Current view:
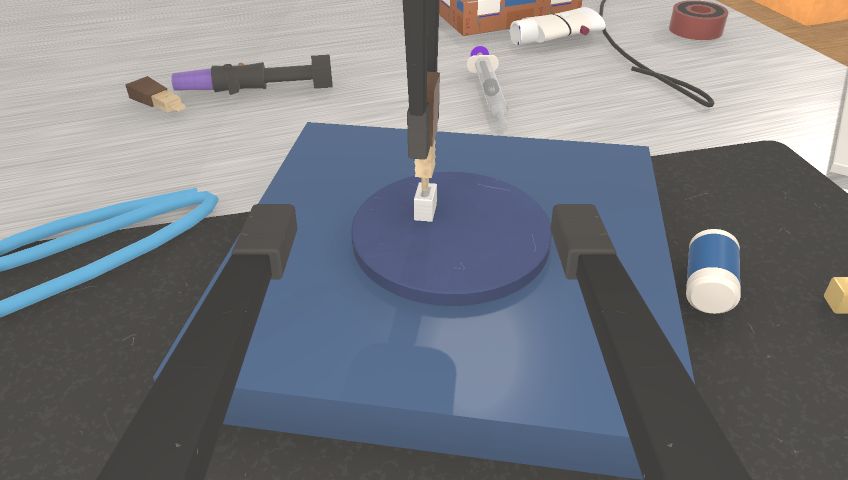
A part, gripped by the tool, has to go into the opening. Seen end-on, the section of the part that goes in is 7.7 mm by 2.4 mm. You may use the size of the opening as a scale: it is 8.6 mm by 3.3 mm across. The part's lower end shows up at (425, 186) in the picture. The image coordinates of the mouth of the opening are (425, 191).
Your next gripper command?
It's lined up and straight, so push it straight in.
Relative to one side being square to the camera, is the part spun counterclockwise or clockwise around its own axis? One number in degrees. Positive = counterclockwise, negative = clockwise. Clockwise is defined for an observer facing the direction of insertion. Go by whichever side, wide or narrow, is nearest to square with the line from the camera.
-9.2
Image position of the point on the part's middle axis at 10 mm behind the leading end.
(425, 166)
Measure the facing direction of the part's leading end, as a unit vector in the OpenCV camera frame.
[0.01, 0.78, 0.62]
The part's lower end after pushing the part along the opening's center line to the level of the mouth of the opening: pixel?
(425, 191)
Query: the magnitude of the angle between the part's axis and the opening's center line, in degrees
0.0
